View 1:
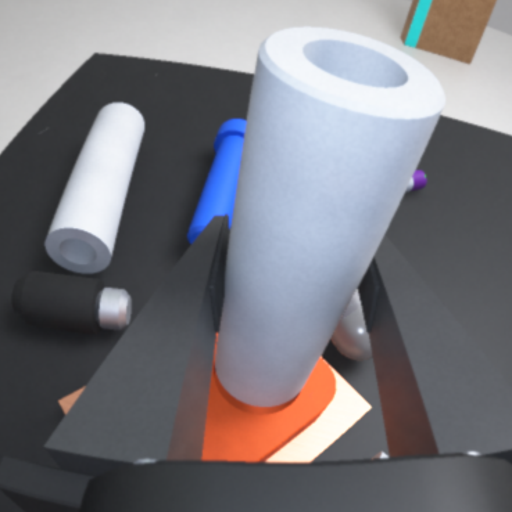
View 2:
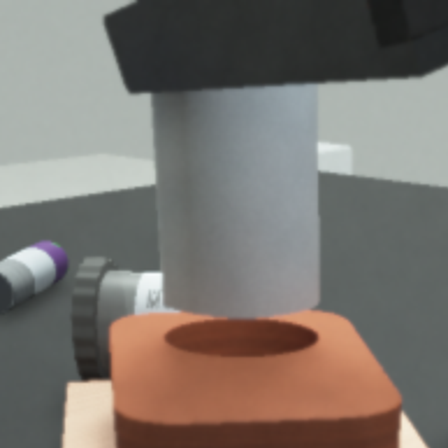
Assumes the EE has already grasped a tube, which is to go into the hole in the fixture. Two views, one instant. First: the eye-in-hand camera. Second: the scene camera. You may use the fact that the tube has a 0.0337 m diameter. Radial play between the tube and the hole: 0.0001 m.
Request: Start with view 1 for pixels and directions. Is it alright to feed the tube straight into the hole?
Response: Yes. It's lined up and straight, so push it straight in.
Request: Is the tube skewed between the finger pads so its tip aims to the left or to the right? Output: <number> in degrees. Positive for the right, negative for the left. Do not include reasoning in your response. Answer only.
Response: -9
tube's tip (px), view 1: (262, 363)
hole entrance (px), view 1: (259, 372)
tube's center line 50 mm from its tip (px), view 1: (288, 280)
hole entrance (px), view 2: (242, 336)
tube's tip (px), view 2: (241, 299)
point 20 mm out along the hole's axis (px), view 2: (239, 244)
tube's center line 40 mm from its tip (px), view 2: (235, 104)
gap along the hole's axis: 8.1 mm
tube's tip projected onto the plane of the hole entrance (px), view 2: (242, 336)
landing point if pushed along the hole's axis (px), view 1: (259, 372)
